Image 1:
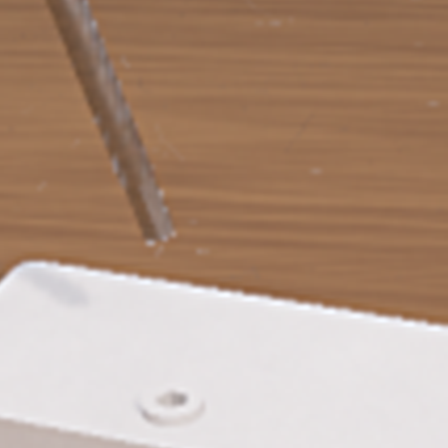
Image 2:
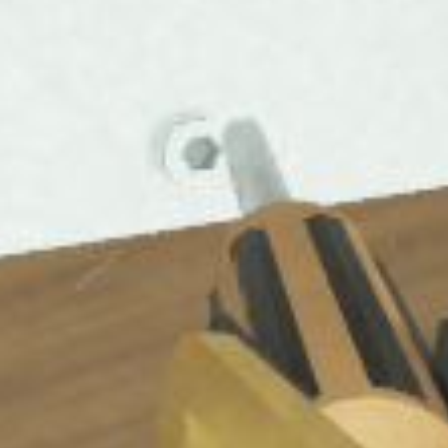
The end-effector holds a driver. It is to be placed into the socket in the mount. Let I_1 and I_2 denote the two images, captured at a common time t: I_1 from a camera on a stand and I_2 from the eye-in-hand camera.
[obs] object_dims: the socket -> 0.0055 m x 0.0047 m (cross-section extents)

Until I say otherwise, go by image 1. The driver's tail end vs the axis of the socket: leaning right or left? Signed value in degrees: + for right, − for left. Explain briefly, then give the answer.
Tip at [160, 234]
30 mm back along its center line: [89, 58]
If it were straight, that would be at [146, 41]
The difference has a component of 57.4 px left
At about 7.12 px/mm, that's 57.4 / 7.12 = 8.1 mm
Its tail end leans asin(8.1 / 30) = 16° that way, so its tip points right
So: -16
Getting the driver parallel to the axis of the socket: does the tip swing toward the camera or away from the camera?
Toward
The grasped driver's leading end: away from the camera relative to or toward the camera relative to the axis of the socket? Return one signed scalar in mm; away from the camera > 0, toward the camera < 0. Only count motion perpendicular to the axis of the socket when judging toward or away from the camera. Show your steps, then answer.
Image 1: tip at [160, 234], socket at [172, 398]
Image 2: tip at [241, 135], socket at [201, 153]
Let g be the gap along the axis, d the offset away from image 1's camera, and s the offset to the right in image 1
s ≈ 0.0 mm
In image 1 it looks 24.4 mm out along the axis: 0.85 g + 0.52 d = 24.4
In image 2 it looks 4.2 mm out along the axis: 0.26 g - 0.67 d + 0.69 s = 4.2
Solving: g = 26.3 mm, d = 3.9 mm
So: 3.9
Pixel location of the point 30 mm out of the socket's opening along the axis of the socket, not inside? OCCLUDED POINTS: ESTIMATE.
[159, 222]
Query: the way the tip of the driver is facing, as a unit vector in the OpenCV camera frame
[0.29, 0.75, 0.59]
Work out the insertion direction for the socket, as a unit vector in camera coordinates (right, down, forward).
[0.03, 0.83, 0.55]
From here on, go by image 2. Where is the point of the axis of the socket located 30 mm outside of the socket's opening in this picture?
[268, 163]
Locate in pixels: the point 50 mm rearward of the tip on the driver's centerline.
[283, 254]
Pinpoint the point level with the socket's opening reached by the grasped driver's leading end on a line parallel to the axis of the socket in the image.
[185, 130]
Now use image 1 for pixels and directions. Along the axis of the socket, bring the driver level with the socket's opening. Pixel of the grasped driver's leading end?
[171, 385]
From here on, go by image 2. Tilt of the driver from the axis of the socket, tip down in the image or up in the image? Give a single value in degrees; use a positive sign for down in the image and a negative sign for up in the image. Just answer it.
-13
